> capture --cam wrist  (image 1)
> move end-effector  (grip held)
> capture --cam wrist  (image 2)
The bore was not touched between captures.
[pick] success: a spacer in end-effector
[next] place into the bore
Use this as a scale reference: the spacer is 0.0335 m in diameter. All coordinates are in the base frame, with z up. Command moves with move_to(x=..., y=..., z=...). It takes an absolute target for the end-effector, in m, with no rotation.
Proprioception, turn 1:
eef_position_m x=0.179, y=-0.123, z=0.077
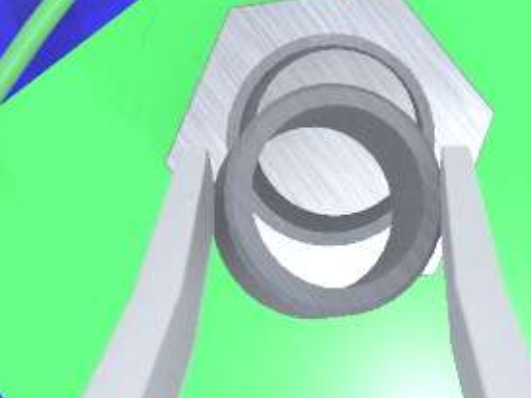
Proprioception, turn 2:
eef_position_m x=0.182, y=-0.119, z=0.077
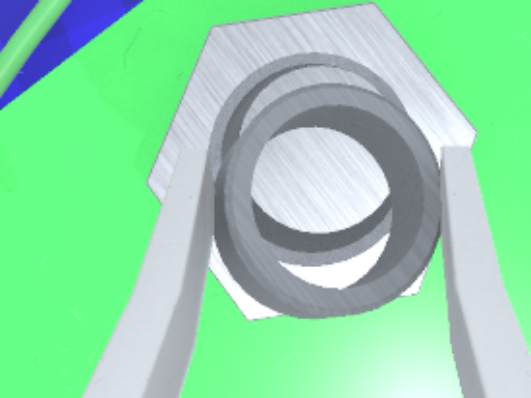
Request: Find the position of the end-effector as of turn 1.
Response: x=0.179, y=-0.123, z=0.077

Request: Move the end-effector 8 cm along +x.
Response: move_to(x=0.262, y=-0.119, z=0.077)
